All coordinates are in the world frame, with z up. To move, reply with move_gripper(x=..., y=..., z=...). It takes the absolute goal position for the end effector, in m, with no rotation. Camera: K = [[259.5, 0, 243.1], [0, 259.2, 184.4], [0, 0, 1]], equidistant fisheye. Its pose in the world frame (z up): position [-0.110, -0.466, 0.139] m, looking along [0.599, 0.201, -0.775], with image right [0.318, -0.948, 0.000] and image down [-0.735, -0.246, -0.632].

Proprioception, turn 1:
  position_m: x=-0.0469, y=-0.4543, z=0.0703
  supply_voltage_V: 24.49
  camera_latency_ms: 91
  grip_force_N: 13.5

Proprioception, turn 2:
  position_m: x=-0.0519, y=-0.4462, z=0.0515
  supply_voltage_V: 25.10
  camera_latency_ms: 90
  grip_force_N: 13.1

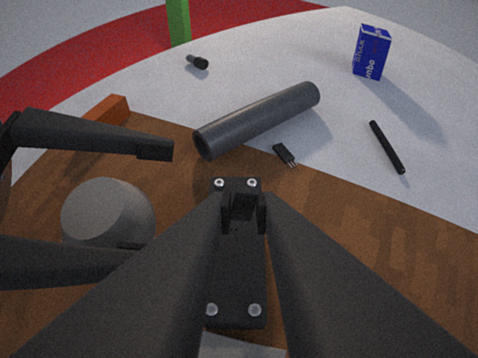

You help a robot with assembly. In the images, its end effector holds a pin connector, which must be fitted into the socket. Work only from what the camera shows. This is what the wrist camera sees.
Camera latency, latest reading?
90 ms
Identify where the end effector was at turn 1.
x=-0.0469, y=-0.4543, z=0.0703
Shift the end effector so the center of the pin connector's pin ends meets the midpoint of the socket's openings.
move_gripper(x=-0.0492, y=-0.4413, z=0.0396)
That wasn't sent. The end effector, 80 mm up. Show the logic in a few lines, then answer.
Now at x=-0.0519, y=-0.4462, z=0.0515
Move by x=0.0000, y=0.0000, z=0.0800
x: -0.0519 + 0.0000 = -0.0519
y: -0.4462 + 0.0000 = -0.4462
z: 0.0515 + 0.0800 = 0.1315
So: move_gripper(x=-0.0519, y=-0.4462, z=0.1315)
